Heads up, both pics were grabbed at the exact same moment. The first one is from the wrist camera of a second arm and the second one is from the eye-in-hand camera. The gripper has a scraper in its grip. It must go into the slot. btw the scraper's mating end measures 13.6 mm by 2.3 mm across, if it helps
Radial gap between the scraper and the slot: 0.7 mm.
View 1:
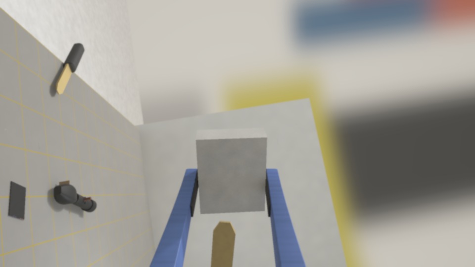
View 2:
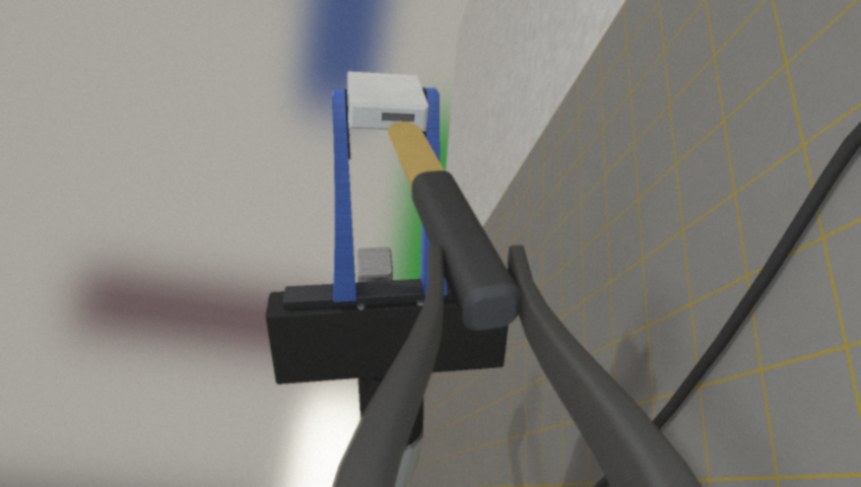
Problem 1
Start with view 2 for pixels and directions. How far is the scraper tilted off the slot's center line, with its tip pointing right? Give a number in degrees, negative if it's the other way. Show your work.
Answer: Tip at (400, 123)
50 mm back along its center line: (423, 170)
If it were straight, that would be at (412, 173)
The difference has a component of 12.0 px right
At about 2.71 px/mm, that's 12.0 / 2.71 = 4.4 mm
Its rear end leans asin(4.4 / 50) = 5° that way, so its tip points left
Final answer: -5

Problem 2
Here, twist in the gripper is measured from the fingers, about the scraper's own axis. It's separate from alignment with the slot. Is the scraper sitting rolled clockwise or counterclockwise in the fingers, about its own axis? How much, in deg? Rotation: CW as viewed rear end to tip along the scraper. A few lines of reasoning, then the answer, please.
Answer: Across its tip, its midline runs from (393, 123) to (407, 122)
Square in the fingers, that would run from (393, 123) to (407, 122)
So it's rolled about 0°
Final answer: 0°

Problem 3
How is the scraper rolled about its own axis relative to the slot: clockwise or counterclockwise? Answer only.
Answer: counterclockwise

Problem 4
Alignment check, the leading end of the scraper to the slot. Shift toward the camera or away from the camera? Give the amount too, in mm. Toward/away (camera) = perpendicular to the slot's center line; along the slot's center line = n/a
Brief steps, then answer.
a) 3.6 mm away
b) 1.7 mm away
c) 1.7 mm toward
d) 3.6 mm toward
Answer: View 2: tip at (400, 123), slot at (398, 117)
View 1: tip at (225, 221), slot at (224, 207)
Let g be the gap along the axis, d the offset away from view 2's camera, and s the offset to the right in view 2
s ≈ 0.3 mm
In view 2 it looks 2.6 mm out along the axis: 0.37 g + 0.93 d = 2.6
In view 1 it looks 8.1 mm out along the axis: 0.81 g + 0.57 d - 0.16 s = 8.1
Solving: g = 11.2 mm, d = -1.7 mm
Final answer: b
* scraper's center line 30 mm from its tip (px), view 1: (222, 259)
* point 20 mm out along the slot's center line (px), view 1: (225, 235)
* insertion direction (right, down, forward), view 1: [0.00, -0.92, -0.40]
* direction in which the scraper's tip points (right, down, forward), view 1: [0.08, -0.91, -0.41]
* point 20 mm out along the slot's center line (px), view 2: (402, 134)
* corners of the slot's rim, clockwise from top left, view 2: (381, 112), (414, 114), (414, 122), (381, 120)
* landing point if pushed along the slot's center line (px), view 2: (398, 114)
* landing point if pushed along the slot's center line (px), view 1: (224, 206)

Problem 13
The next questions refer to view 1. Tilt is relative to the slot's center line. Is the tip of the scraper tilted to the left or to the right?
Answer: The tip is tilted to the right.

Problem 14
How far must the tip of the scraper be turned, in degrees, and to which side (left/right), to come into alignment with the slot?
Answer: 5 degrees, left
